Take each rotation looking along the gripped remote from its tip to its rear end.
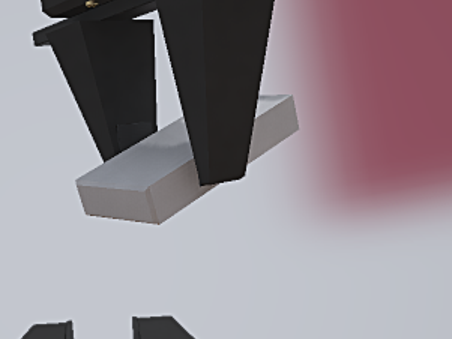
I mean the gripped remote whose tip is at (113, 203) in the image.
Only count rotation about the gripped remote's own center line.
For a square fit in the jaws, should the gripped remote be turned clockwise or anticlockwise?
anticlockwise
